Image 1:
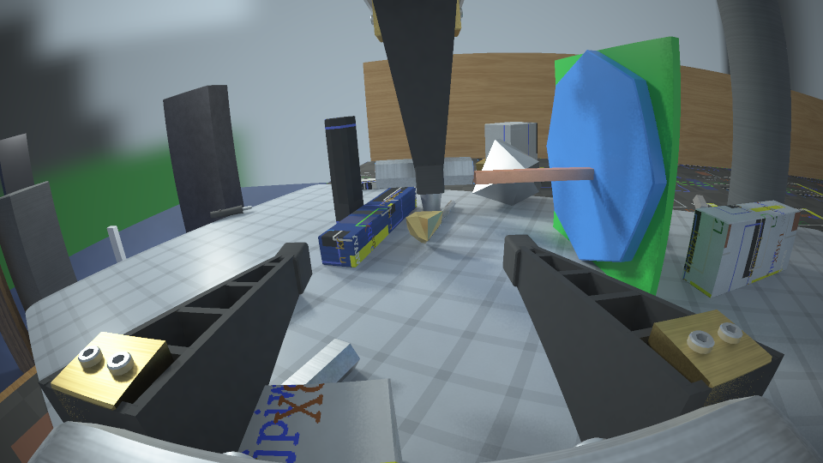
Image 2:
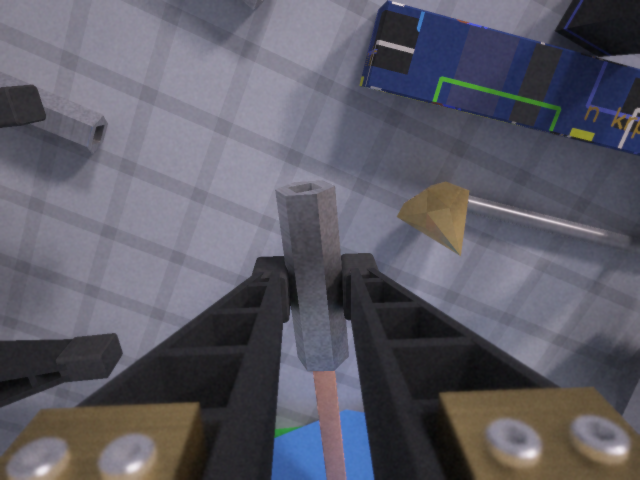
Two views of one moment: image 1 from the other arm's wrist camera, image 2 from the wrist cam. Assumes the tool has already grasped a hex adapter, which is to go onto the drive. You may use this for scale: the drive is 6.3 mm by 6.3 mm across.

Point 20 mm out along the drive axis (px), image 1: (436, 180)
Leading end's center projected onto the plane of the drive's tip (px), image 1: (474, 170)
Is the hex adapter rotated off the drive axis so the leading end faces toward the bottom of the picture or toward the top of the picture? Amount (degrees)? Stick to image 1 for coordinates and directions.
1 deg down
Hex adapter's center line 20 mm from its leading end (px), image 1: (433, 171)
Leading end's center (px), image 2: (323, 357)
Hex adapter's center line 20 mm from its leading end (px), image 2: (316, 294)
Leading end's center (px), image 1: (471, 170)
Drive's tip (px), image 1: (474, 177)
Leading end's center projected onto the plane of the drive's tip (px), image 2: (323, 362)
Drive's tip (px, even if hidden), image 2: (322, 354)
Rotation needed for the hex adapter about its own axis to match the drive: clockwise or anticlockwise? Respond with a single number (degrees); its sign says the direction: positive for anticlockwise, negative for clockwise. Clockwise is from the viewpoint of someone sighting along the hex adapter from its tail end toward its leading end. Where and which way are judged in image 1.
-22
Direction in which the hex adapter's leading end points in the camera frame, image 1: [1.00, -0.05, 0.01]
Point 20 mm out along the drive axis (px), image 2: (315, 293)
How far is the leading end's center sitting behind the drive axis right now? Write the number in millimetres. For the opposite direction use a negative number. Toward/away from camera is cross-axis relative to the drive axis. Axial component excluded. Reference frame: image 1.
-0.4
